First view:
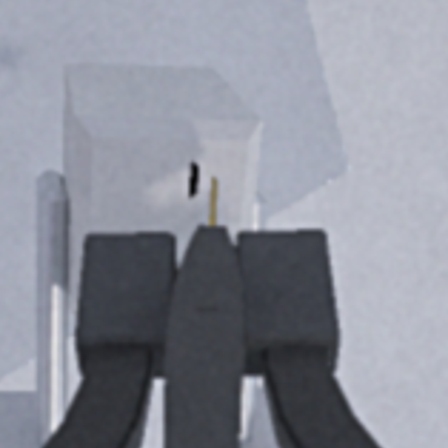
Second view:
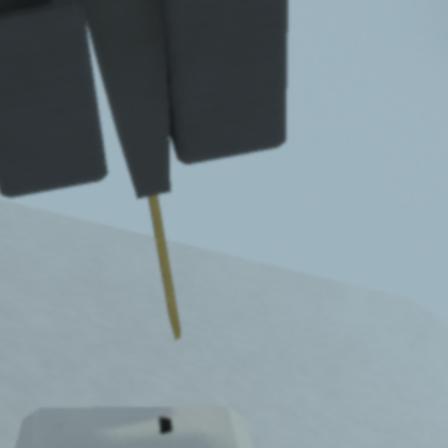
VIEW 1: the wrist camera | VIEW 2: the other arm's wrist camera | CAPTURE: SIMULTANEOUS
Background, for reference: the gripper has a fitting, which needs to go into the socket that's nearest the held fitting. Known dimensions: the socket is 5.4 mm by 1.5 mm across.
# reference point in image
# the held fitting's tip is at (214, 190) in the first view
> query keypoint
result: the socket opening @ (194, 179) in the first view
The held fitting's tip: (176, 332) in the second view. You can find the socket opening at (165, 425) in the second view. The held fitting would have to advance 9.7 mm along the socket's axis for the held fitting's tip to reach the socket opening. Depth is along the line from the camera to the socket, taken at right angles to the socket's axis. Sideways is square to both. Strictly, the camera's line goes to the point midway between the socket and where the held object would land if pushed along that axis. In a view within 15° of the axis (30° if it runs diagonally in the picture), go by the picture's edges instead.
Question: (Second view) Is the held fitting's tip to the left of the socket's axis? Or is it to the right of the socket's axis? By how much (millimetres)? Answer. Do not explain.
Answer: 1.0 mm right
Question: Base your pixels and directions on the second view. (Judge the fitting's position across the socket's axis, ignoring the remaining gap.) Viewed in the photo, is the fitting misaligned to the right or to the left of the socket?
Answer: Right
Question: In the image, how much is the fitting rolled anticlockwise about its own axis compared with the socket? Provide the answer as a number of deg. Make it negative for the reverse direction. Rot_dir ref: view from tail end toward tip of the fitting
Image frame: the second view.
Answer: 4
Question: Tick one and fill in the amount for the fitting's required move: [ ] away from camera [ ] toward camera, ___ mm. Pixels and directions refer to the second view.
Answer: Toward camera, 1.6 mm
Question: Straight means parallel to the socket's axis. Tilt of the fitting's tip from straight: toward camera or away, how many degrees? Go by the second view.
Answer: Away, 8°
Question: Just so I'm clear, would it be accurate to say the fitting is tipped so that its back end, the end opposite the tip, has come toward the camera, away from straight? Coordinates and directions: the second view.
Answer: Yes
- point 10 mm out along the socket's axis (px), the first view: (206, 202)
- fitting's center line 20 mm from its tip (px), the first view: (210, 264)
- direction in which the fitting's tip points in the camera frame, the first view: [0.02, -0.49, 0.87]
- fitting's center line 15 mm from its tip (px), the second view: (151, 188)
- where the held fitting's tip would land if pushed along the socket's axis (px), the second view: (174, 420)
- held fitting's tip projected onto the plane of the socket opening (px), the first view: (202, 169)
